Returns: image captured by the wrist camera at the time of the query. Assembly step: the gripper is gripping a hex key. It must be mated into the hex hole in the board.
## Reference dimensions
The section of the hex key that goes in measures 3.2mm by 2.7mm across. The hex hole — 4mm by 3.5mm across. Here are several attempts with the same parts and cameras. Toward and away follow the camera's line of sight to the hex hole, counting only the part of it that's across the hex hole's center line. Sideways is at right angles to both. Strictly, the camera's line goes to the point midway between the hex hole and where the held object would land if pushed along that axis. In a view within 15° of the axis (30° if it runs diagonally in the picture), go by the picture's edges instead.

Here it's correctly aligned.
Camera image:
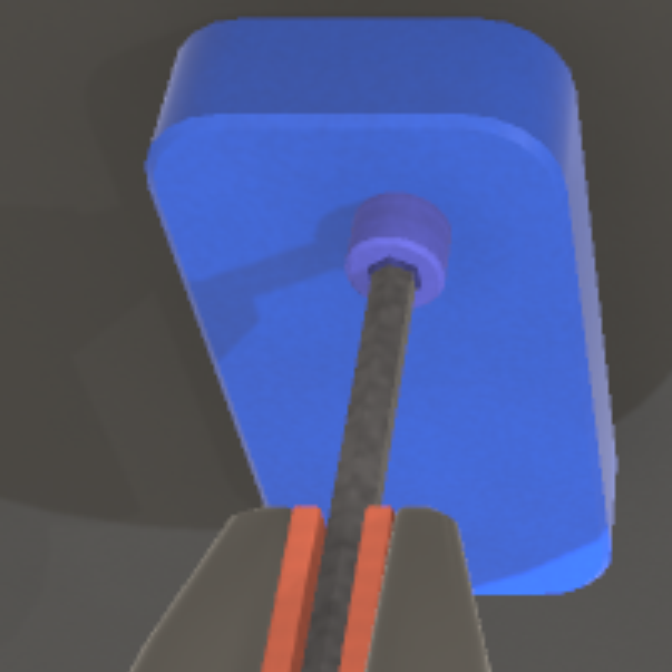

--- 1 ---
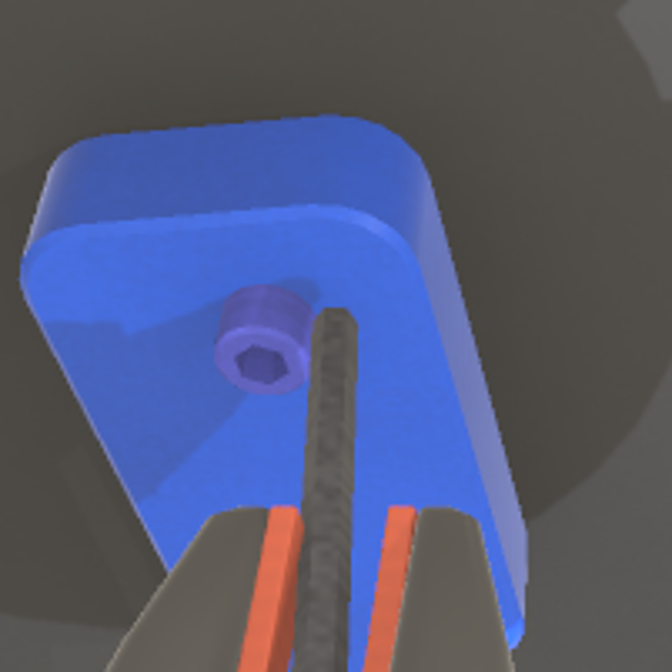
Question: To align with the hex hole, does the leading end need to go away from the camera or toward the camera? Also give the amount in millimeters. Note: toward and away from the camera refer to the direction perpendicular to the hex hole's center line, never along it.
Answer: 6 mm away
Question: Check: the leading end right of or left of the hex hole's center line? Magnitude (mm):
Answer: 5 mm right
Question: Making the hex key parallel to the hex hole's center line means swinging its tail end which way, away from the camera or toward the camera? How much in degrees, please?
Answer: 8° away

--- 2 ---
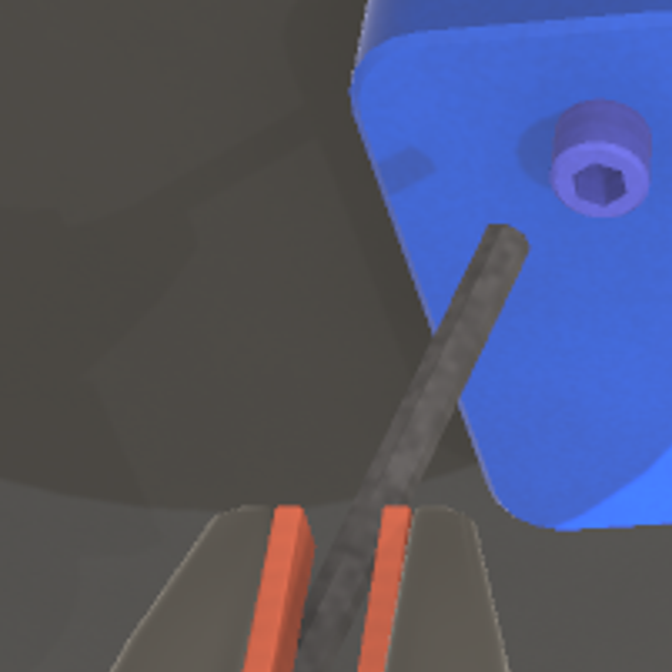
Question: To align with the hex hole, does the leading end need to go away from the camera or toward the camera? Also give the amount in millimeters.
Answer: 1 mm away
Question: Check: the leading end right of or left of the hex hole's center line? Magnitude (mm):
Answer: 6 mm left
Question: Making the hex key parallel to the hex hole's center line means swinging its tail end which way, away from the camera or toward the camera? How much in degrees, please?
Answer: 21° toward

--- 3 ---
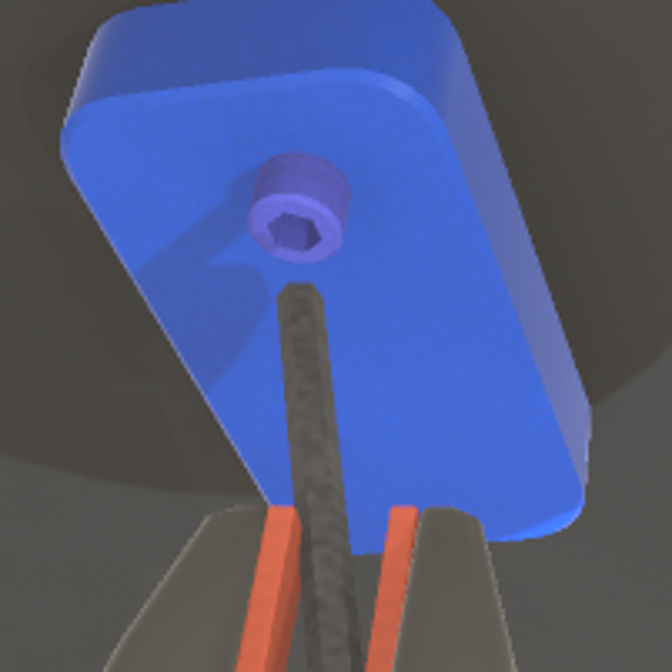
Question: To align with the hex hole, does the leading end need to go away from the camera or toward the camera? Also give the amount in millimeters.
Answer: 3 mm away
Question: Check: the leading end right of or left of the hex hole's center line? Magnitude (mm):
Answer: 1 mm right
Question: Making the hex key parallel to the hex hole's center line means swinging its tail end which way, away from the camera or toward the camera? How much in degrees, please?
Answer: 7° away

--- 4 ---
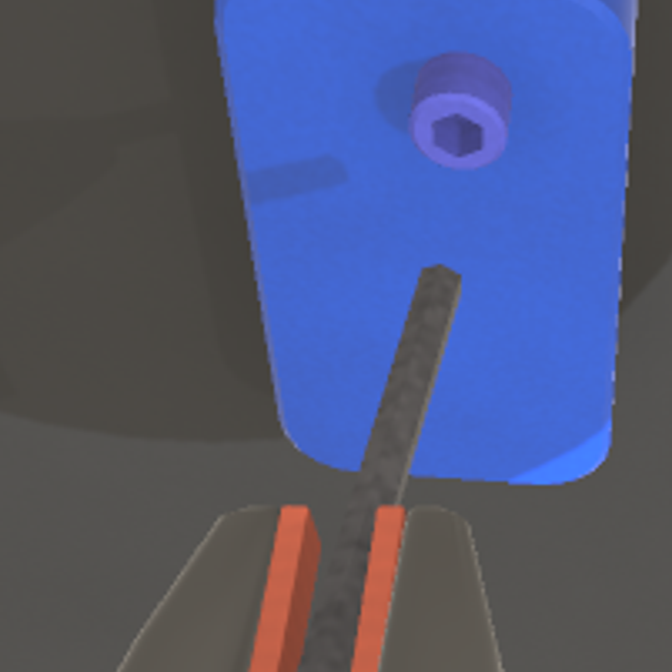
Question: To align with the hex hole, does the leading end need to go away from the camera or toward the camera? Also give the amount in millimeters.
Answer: 4 mm toward
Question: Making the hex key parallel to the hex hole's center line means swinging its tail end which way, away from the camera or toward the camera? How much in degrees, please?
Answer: 2° toward

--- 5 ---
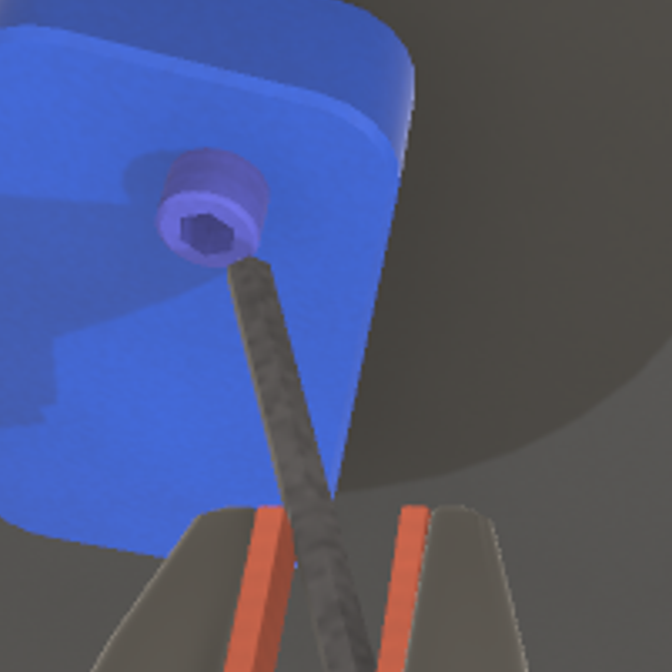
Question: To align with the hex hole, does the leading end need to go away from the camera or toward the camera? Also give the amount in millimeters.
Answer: 0 mm
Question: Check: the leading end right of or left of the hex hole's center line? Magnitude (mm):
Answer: 3 mm right

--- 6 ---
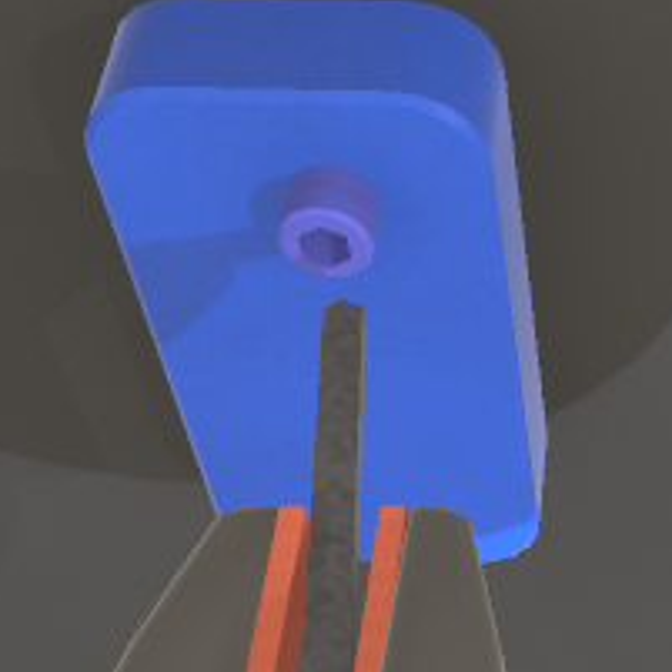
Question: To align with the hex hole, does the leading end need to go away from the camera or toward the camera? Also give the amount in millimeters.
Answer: 0 mm
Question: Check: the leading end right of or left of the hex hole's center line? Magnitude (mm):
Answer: 2 mm right
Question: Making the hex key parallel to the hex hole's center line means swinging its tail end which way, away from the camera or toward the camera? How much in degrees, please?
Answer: 10° away

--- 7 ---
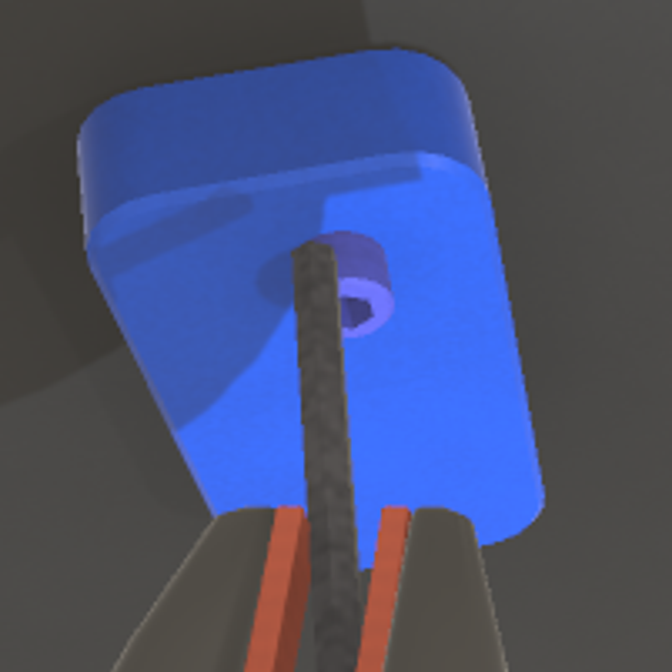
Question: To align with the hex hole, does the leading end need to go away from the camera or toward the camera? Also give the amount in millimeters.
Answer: 10 mm away
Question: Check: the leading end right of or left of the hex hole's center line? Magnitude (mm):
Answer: 2 mm left
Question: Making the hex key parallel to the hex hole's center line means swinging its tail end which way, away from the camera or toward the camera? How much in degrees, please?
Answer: 0°
